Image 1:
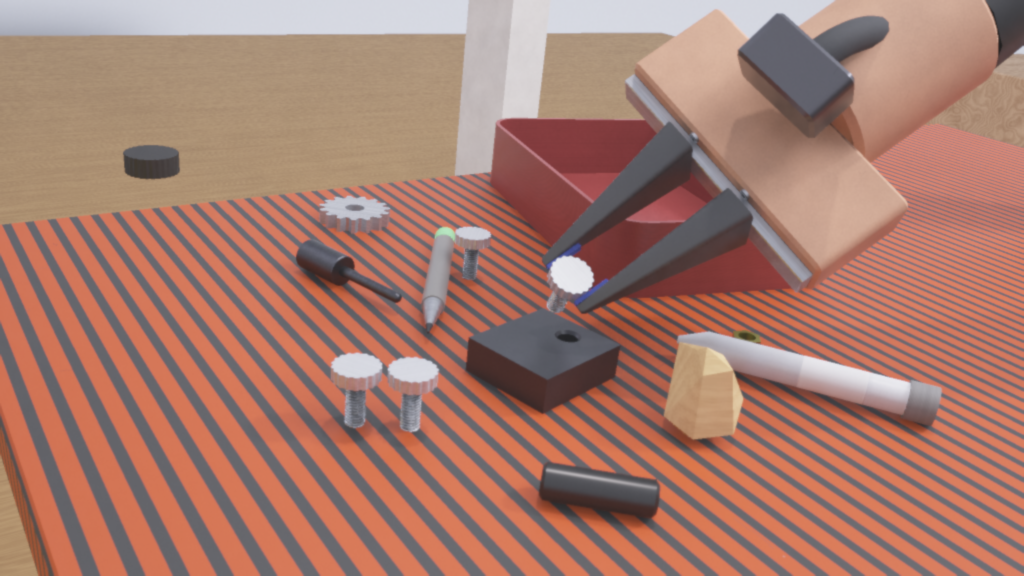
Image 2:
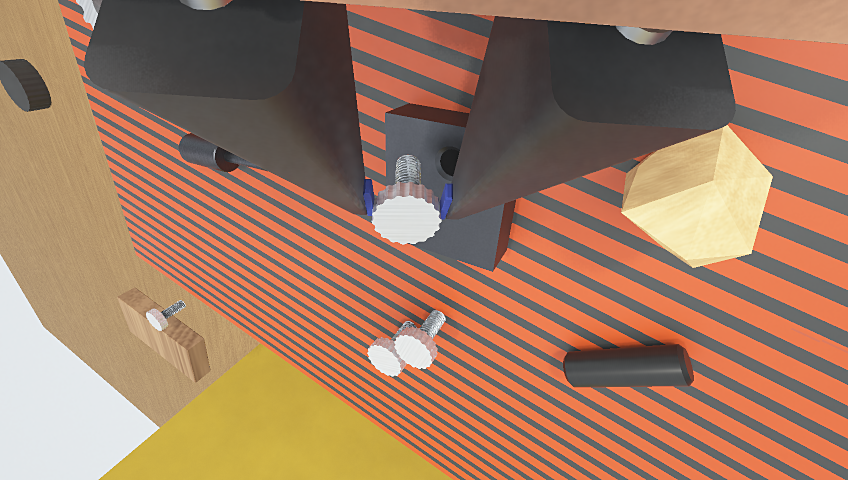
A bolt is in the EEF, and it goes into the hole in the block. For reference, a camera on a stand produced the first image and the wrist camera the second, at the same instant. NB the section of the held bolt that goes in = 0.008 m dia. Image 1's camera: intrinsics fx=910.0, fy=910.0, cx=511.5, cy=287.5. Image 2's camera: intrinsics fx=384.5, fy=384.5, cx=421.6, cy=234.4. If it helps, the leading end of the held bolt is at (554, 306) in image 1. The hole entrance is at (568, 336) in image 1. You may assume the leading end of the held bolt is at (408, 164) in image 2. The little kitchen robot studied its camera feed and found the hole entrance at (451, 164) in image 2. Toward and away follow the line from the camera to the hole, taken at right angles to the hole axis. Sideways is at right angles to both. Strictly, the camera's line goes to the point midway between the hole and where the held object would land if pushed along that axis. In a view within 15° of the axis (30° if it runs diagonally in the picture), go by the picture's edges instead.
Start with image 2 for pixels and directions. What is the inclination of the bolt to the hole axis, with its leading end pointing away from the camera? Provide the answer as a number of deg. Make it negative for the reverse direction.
12
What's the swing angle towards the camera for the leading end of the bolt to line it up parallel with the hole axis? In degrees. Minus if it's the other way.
12
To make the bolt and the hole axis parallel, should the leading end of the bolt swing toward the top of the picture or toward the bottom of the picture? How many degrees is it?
Down, 31 degrees
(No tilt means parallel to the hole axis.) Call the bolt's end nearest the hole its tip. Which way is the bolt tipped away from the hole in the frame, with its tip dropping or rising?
rising
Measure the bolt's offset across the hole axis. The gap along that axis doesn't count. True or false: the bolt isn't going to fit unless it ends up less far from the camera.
True
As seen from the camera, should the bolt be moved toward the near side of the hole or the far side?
near
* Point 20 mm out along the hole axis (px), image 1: (573, 295)
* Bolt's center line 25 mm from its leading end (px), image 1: (571, 275)
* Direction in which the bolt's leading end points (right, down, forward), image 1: [-0.25, 0.54, 0.81]
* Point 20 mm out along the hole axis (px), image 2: (422, 185)
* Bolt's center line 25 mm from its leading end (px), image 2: (406, 219)
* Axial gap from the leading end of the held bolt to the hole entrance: 10.4 mm
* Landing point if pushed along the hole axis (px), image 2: (423, 154)
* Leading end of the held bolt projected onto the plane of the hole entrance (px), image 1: (552, 326)
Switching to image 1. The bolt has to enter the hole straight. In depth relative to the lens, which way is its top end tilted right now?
Toward the lens
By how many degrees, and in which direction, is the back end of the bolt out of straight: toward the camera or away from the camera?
30°, toward the camera
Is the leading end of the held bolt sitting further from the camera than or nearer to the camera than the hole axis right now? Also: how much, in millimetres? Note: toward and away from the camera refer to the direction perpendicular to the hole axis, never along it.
Further, 7.2 mm
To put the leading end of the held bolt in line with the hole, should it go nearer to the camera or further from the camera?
Nearer
